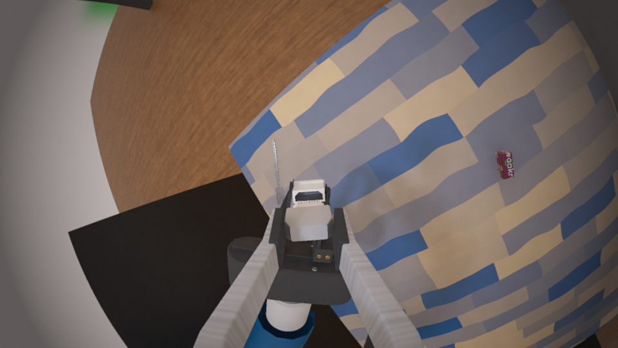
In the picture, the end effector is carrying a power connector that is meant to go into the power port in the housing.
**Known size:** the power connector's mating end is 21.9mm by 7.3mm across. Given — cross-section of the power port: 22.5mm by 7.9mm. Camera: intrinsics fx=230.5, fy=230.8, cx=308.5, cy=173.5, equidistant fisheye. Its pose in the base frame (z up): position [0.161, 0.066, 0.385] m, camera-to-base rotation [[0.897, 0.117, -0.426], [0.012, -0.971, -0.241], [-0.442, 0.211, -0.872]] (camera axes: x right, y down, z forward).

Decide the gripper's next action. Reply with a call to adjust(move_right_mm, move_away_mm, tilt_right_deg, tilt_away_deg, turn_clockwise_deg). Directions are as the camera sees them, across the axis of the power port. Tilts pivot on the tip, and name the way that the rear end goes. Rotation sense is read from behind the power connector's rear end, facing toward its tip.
adjust(0.3, 0.0, 0, 0, 0)
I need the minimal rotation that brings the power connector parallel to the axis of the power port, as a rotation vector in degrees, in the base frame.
[0, 0, 0]
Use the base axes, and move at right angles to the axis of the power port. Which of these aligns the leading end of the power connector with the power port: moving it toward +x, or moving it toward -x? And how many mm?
0 mm
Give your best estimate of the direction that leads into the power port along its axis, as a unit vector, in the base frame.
[-0.45, 0.00, -0.89]
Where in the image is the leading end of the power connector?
(308, 205)
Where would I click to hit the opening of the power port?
(308, 196)
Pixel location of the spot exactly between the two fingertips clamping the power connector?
(309, 222)
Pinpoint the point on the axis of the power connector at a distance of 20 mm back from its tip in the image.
(308, 217)
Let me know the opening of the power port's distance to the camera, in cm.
18.5 cm
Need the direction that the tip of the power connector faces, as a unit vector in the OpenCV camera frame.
[-0.01, -0.24, 0.97]
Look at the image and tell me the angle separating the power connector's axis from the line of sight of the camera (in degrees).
21.8
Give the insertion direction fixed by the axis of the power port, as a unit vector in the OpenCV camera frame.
[0.00, -0.24, 0.97]
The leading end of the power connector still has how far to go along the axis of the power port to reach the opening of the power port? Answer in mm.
21 mm
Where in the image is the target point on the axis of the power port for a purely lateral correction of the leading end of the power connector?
(308, 205)
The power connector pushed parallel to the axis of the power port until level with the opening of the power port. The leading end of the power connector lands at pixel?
(308, 196)
